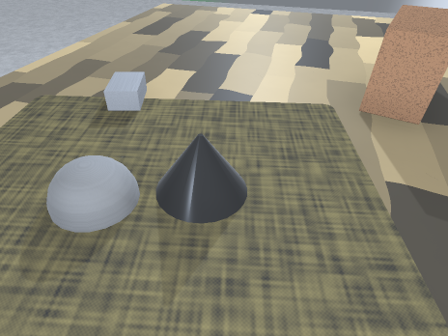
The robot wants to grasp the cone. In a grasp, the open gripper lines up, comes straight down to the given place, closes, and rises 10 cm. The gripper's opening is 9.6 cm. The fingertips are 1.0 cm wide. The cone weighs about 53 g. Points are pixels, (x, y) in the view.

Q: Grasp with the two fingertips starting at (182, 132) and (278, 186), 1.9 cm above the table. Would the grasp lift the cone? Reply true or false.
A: false
